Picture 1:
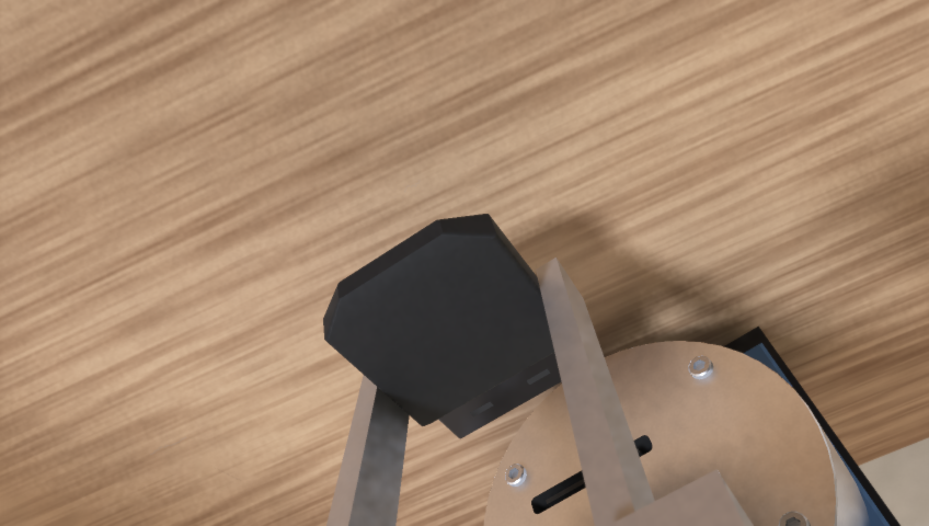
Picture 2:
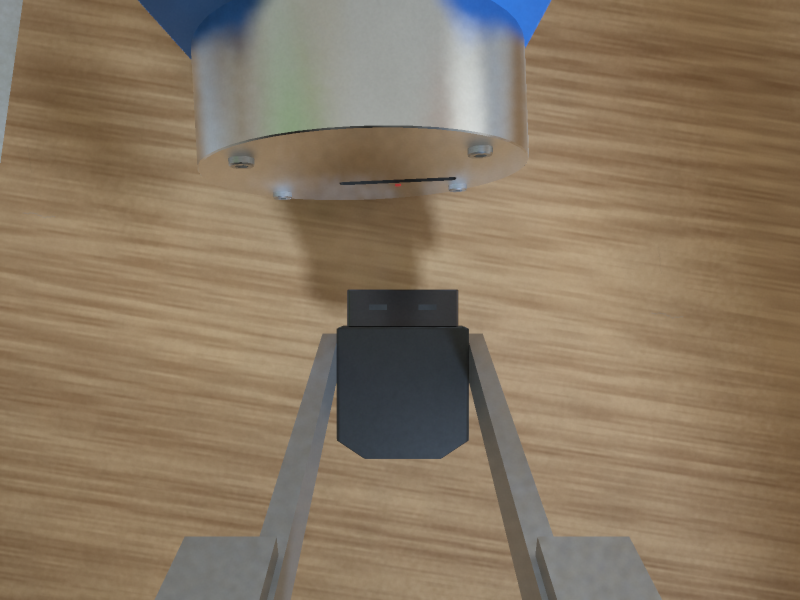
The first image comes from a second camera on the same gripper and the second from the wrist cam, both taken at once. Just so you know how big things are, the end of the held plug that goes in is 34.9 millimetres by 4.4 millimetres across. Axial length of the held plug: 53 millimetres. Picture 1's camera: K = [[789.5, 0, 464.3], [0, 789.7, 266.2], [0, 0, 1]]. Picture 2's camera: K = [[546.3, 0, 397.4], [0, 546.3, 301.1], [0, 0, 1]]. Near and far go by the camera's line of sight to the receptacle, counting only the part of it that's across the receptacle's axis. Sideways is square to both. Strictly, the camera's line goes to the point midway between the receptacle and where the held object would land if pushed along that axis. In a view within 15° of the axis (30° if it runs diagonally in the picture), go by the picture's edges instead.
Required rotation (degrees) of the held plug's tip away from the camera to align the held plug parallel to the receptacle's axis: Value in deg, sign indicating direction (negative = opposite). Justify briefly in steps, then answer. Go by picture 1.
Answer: If it were straight, the held plug would be seen about 45° from end-on
It's seen about 44° from end-on
Its tail end leans 45 - 44 = 1° nearer to the camera, so its tip points further from the camera
Answer: -1
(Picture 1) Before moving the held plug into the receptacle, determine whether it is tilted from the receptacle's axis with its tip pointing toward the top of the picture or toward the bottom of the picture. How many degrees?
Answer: down, 2 degrees
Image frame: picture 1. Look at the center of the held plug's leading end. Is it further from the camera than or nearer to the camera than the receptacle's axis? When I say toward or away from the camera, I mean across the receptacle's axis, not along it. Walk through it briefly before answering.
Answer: Picture 1: tip at (519, 398), receptacle at (590, 475)
Picture 2: tip at (402, 289), receptacle at (398, 181)
Let g be the gap along the axis, d the offset away from picture 1's camera, and s the offset downward in picture 1
s ≈ -1.7 mm
In picture 1 it looks 23.5 mm out along the axis: 0.61 g + 0.79 d + 0.01 s = 23.5
In picture 2 it looks 33.3 mm out along the axis: 0.98 g + 0.18 d - 0.07 s = 33.3
Solving: g = 33.1 mm, d = 4.2 mm
Answer: further
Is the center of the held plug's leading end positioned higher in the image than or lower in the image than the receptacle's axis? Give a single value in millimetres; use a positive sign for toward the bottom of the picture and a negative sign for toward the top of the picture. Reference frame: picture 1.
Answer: -1.7
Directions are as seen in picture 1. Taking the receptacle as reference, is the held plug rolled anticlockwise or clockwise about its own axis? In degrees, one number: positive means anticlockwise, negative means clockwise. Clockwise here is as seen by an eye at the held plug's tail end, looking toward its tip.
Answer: 0
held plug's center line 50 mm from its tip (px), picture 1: (397, 268)
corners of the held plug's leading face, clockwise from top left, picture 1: (455, 426), (580, 355), (586, 368), (458, 440)
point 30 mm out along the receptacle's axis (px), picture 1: (530, 419)
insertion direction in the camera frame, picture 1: [0.56, 0.59, 0.59]
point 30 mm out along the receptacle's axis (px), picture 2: (402, 279)
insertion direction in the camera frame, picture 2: [-0.05, -1.00, -0.03]
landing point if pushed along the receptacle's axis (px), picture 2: (397, 183)
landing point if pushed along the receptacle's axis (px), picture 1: (585, 461)
